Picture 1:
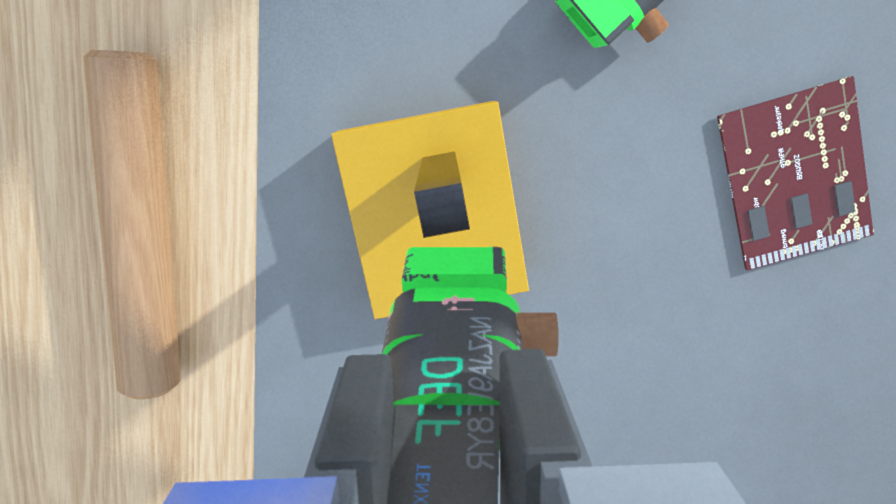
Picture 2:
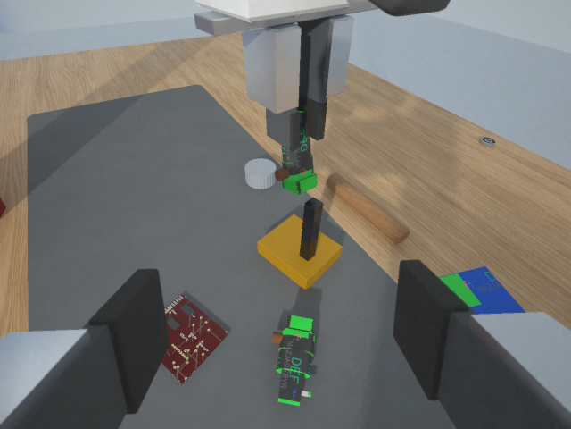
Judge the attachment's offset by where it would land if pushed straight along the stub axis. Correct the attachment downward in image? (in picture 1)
No
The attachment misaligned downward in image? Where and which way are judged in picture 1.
Yes
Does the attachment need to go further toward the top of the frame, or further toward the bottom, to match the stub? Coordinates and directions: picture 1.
Further toward the top
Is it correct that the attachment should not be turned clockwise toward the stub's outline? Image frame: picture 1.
Yes
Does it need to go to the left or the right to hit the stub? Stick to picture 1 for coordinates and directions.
left
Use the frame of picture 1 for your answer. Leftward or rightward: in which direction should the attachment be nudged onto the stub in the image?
Leftward
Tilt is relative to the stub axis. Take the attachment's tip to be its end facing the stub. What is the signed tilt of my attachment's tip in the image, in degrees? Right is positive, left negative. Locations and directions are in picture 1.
3°
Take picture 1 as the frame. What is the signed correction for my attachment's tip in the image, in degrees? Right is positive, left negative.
-3°
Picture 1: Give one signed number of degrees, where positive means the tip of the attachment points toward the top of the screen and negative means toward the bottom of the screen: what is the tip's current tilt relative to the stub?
18
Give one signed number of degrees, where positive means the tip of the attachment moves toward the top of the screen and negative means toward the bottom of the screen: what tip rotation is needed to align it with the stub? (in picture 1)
-18
